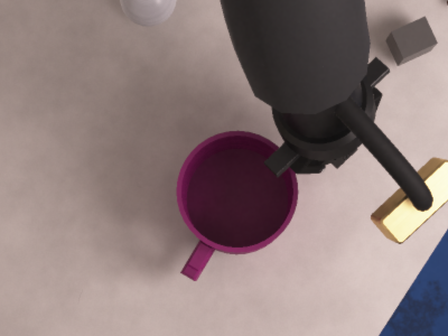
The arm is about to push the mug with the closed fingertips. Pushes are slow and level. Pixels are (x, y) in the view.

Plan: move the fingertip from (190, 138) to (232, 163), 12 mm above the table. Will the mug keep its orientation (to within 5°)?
No.
